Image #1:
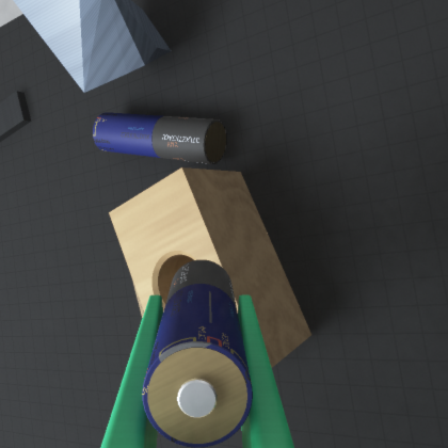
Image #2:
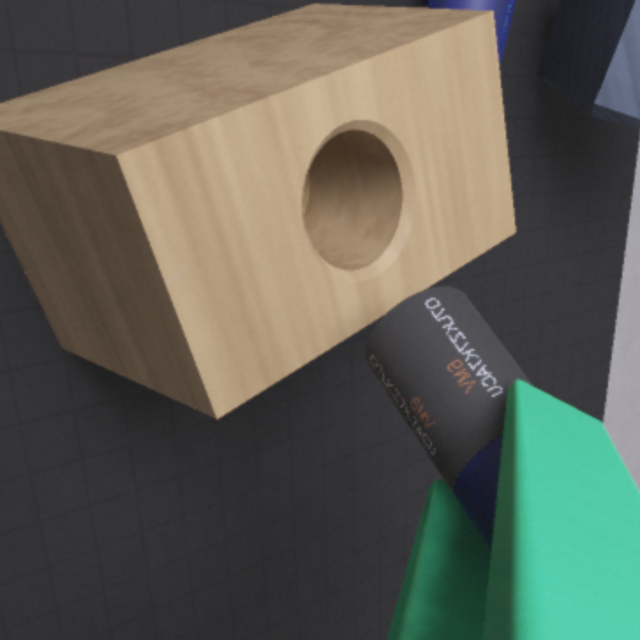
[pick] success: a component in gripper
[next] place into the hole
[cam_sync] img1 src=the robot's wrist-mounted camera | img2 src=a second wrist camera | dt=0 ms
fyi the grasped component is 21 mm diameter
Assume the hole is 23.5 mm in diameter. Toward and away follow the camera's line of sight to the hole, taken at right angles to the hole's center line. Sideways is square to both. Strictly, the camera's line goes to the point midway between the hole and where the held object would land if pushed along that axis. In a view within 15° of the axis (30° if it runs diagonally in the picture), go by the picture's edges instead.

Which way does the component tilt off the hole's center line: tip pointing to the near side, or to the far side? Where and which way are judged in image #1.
Far side

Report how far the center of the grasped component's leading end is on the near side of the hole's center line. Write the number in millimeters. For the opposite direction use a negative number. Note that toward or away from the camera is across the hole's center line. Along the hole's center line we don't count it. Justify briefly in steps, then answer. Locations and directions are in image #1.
Image #1: tip at (201, 289), hole at (179, 285)
Image #2: tip at (416, 330), hole at (362, 203)
Let g be the gap along the axis, d the offset away from image #1's camera, and s the offset downward in image #1
s ≈ 4.0 mm
In image #1 it looks -6.9 mm out along the axis: 0.6 g + 0.8 d - 0.01 s = -6.9
In image #2 it looks 12.4 mm out along the axis: 0.69 g - 0.29 d - 0.66 s = 12.4
Solving: g = 13.8 mm, d = -18.9 mm
=> 18.9

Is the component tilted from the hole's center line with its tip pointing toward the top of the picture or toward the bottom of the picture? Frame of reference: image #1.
Up
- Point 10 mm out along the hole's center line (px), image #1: (163, 290)
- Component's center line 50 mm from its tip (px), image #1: (199, 351)
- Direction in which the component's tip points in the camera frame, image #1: [0.00, -0.08, 1.00]
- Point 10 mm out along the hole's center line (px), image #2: (403, 212)
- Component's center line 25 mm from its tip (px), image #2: (492, 438)
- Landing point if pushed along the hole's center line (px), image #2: (361, 313)
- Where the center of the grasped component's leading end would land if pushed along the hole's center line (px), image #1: (221, 282)

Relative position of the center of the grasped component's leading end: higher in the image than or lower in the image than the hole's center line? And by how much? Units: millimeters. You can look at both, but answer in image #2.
Lower, 18.5 mm

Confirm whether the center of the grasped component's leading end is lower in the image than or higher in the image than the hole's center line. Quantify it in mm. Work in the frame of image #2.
Lower, 18.5 mm
